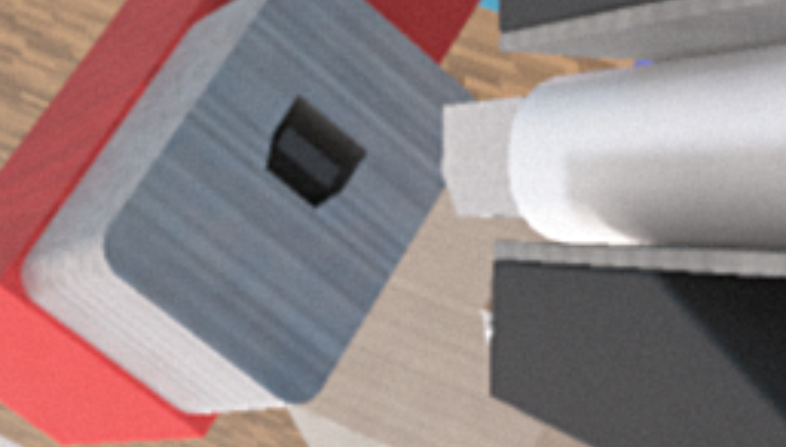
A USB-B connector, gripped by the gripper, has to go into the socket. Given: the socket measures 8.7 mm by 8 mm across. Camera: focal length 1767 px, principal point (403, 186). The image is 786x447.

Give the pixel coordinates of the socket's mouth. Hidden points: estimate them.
(312, 155)
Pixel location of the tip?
(494, 163)
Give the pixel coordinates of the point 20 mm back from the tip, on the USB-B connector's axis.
(646, 155)
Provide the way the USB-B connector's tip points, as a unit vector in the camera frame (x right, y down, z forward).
[-0.39, 0.01, 0.92]
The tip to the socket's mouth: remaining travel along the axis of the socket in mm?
44.0 mm
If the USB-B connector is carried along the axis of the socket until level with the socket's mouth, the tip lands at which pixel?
(236, 239)
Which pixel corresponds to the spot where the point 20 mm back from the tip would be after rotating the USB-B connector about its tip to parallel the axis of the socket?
(675, 110)
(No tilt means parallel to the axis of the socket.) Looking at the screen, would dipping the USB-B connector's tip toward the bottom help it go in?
Yes
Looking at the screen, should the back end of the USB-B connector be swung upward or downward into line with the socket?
upward
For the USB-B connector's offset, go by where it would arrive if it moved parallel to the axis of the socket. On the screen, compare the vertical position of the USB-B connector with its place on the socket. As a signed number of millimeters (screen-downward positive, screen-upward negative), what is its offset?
+5.0 mm
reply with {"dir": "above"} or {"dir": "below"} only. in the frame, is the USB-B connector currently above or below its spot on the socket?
{"dir": "below"}
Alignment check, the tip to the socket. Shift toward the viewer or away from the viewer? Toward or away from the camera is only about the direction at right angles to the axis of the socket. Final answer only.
Away
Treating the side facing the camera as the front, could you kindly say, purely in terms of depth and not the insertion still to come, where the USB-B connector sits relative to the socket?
In front of it
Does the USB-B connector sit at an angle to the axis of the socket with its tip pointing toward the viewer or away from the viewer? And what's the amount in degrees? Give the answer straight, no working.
Away, 8°
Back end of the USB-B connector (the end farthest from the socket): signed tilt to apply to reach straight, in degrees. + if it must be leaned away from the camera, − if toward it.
8°
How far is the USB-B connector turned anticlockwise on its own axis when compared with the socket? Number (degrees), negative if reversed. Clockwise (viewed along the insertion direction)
36
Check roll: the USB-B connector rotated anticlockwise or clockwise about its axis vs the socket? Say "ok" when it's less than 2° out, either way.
Anticlockwise
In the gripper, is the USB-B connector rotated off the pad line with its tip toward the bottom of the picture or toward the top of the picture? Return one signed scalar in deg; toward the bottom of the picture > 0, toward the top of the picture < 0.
0
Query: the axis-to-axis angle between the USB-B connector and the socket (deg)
10°
